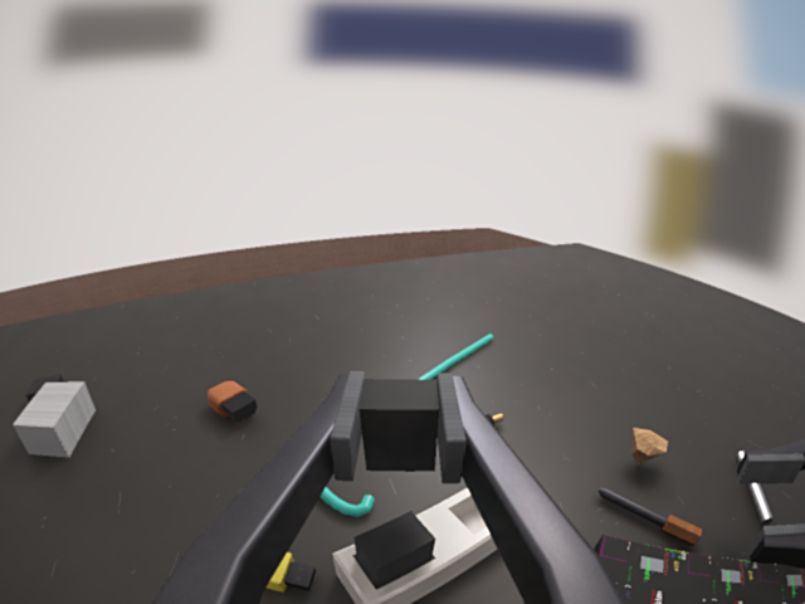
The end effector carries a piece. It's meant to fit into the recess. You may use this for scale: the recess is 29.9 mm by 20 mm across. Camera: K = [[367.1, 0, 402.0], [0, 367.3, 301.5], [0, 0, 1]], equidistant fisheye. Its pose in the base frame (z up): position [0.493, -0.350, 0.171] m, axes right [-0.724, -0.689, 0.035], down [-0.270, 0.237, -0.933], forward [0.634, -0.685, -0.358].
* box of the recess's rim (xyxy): [447, 482, 518, 535]

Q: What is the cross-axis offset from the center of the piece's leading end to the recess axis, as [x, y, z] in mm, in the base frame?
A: [-30.1, -28.5, 0.0]

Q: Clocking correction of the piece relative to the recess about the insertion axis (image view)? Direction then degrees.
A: CCW 34 deg

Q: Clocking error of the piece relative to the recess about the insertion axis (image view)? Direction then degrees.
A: CW 34 deg

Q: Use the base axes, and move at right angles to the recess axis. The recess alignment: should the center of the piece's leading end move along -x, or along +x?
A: -x

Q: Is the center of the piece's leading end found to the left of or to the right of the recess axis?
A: left

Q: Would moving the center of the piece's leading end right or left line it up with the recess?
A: right

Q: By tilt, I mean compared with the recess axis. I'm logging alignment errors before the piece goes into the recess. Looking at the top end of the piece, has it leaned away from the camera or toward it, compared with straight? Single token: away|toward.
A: toward
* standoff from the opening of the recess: 37.6 mm

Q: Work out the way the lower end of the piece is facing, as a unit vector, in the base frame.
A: [0.01, -0.08, -1.00]
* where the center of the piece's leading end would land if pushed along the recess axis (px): (398, 508)
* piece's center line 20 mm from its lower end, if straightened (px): (402, 419)

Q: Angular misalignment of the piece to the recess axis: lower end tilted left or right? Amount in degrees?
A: 2° right
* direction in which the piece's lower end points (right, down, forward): [0.01, 0.91, 0.42]
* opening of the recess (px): (483, 507)
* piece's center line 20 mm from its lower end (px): (400, 421)
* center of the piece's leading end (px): (401, 455)
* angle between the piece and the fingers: 83°
